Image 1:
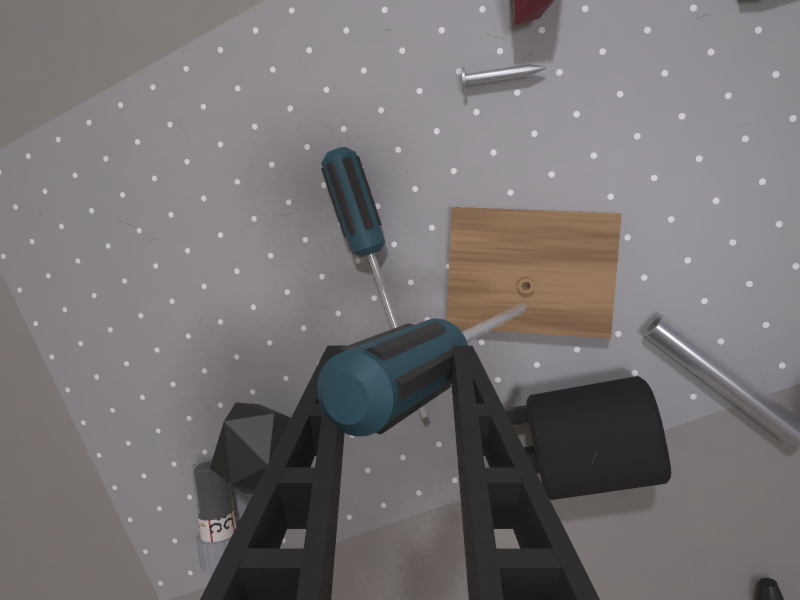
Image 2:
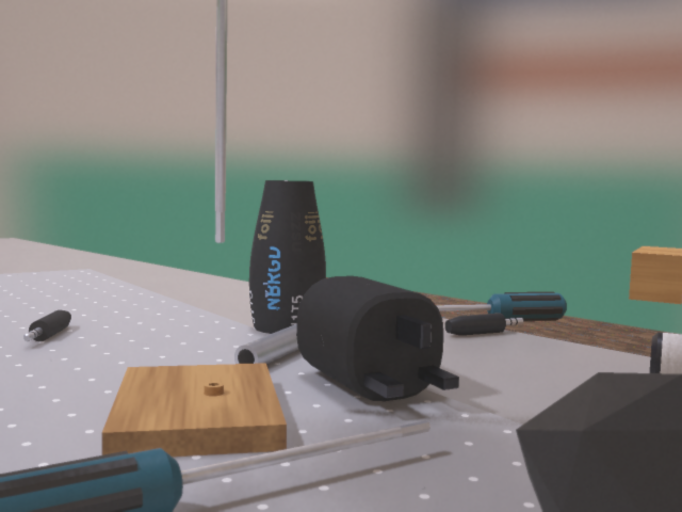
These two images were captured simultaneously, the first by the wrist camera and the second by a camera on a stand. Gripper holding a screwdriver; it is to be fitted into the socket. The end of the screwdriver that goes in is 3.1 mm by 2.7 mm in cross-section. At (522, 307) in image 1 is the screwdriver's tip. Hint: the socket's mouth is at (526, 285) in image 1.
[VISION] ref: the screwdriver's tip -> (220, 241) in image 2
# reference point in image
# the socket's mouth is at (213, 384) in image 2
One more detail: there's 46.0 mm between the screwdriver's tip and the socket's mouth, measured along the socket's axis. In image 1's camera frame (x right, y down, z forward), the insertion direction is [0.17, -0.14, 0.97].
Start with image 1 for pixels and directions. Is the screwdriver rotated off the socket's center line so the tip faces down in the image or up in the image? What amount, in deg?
0.7 deg down

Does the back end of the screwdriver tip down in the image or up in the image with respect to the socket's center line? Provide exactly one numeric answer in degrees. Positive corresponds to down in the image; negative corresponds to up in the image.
-0.7

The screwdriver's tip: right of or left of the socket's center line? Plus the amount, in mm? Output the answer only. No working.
2 mm left

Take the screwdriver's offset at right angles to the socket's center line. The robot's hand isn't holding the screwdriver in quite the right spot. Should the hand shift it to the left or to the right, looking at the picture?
It should shift it to the right.

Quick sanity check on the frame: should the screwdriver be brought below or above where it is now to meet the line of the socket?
Above

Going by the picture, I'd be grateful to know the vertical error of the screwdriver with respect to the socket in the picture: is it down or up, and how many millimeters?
Down, 2 mm

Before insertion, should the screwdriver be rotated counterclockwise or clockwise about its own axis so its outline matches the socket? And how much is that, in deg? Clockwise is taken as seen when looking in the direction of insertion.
Unclear from this view: somewhere between 19.0 deg clockwise and 11.0 deg counterclockwise. A closer look or another angle would help.

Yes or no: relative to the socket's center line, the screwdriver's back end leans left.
Yes
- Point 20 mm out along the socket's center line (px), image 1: (527, 292)
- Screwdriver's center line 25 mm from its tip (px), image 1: (501, 318)
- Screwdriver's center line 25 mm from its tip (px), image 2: (220, 162)
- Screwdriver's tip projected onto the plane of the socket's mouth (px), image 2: (219, 385)
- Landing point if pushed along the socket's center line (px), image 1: (521, 289)
